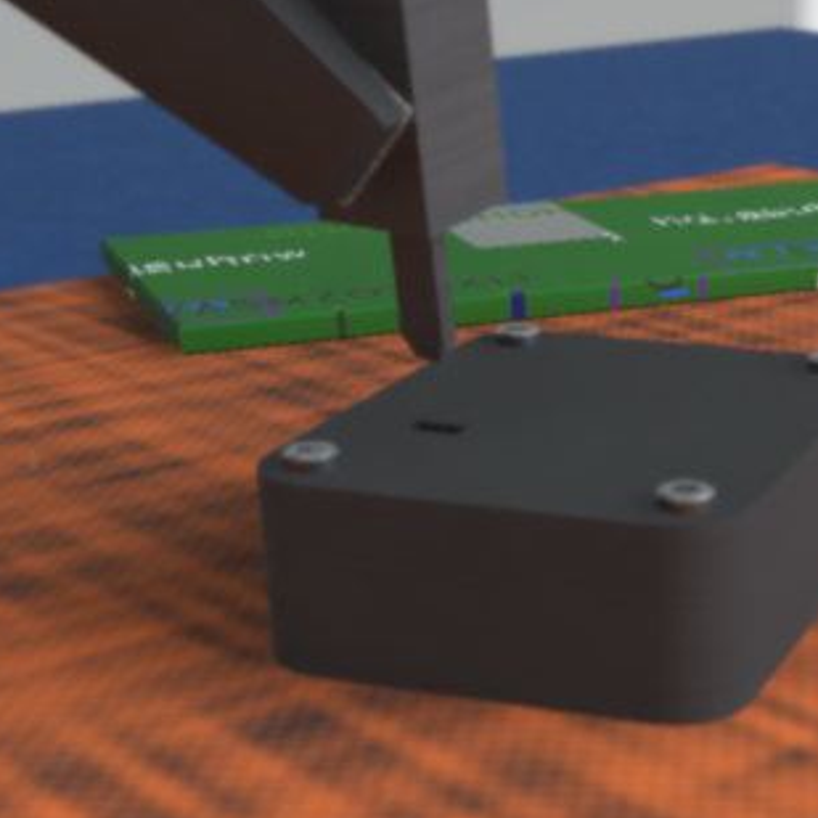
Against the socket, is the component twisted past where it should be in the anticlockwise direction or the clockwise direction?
clockwise
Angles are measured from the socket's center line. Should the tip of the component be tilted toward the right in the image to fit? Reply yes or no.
no
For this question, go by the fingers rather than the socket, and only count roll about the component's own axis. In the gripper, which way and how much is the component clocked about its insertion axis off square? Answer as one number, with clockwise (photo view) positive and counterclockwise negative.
12.6°
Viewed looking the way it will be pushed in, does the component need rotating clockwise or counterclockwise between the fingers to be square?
counterclockwise
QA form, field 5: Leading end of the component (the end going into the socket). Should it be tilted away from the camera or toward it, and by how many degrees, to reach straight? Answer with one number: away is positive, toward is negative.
-6.8°
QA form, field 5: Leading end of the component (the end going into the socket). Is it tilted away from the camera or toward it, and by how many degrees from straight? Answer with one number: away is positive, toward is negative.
6.8°
